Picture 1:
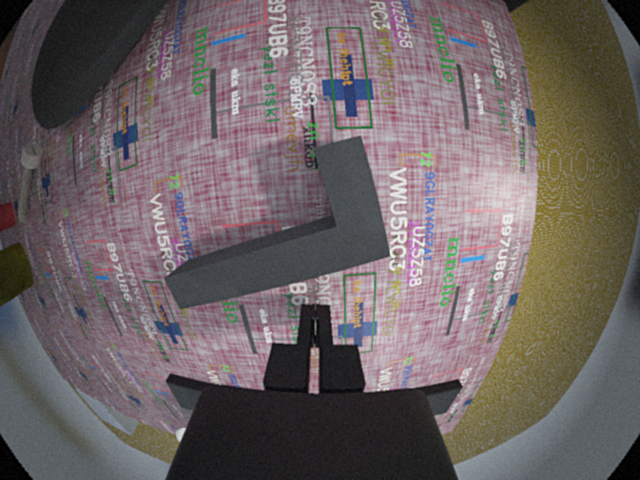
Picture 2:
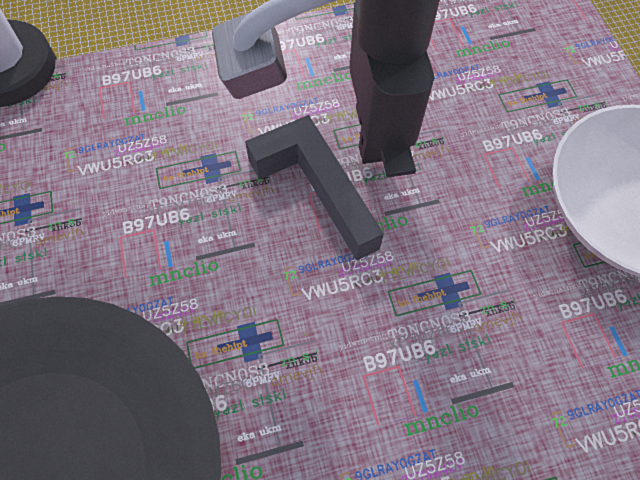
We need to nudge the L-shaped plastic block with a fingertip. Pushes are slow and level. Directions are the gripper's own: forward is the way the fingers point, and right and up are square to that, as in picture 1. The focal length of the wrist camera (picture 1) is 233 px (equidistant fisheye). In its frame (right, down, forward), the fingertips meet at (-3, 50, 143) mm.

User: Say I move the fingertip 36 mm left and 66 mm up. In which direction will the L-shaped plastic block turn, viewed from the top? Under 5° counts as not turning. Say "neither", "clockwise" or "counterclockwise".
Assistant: clockwise
